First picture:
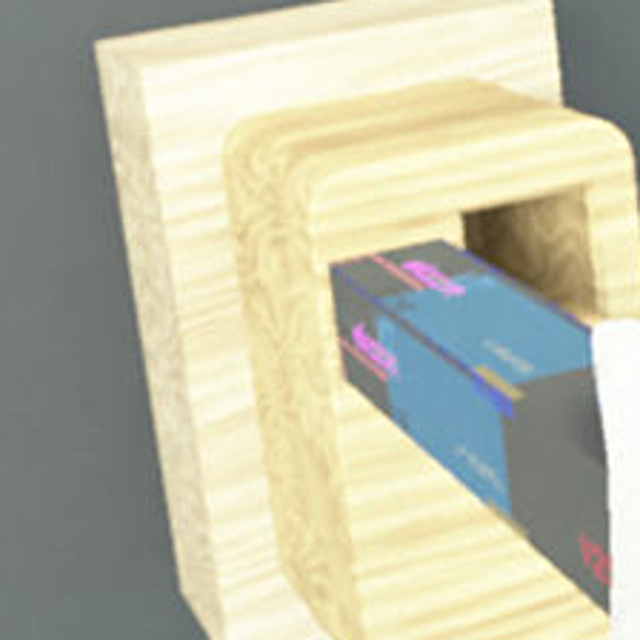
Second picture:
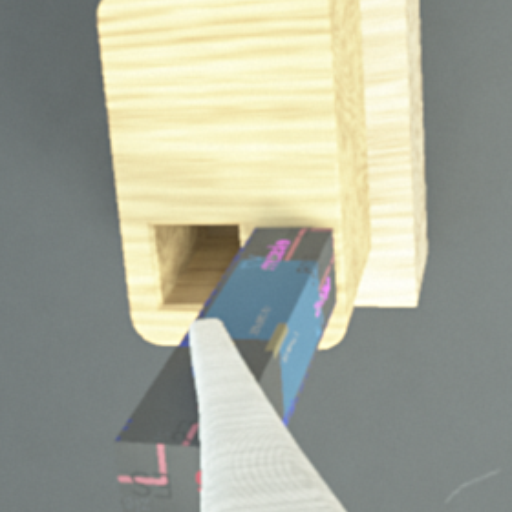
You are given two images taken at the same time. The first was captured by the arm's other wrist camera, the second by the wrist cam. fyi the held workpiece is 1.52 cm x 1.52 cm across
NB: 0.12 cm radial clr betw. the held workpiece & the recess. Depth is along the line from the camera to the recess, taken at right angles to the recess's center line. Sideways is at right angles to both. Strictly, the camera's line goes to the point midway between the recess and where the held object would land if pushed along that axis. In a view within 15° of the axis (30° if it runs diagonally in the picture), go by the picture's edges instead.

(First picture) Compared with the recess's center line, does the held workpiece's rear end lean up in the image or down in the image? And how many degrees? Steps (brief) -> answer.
Leading end at [391, 307]
50 mm back along its center line: [560, 431]
If it were straight, that would be at [553, 425]
The difference has a component of 7.8 px down in the image
At about 9.46 px/mm, that's 7.8 / 9.46 = 0.8 mm
Its rear end leans asin(0.8 / 50) = 1° that way, so its leading end points up in the image
Answer: Down, 1 degree
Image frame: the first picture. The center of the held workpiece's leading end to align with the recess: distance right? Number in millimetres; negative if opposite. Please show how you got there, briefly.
Leading end at [391, 307], recess at [534, 267]
Gap along the axis ≈ 0.4 mm
Pushed straight in, it lands at [390, 306]
Its miss has a component of 144.0 px left
Scale that way ≈ 7.4 px/mm
Offset = 144.0 / 7.4 = 19.5 mm
Answer: +19.5
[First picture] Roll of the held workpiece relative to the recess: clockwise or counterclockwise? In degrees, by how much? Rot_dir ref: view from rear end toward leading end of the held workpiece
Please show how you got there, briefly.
Across its leading end, its midline runs from [334, 320] to [448, 294]
Matched to the recess, that would run from [334, 320] to [448, 294]
So it's rolled about 0°
Answer: 0 degrees
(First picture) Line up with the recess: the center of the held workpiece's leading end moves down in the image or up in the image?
Up
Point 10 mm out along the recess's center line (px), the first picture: [566, 284]
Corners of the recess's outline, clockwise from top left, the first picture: [462, 214], [589, 188], [602, 317], [478, 346]
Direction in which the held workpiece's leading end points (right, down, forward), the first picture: [-0.38, -0.18, 0.91]
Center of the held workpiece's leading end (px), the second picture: [296, 264]
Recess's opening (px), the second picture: [198, 267]
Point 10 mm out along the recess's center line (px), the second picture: [186, 286]
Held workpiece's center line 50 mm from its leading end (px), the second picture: [238, 374]
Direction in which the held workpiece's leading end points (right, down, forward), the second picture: [0.32, -0.31, 0.90]
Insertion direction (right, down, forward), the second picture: [0.30, -0.33, 0.89]
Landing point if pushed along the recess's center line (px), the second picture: [296, 263]
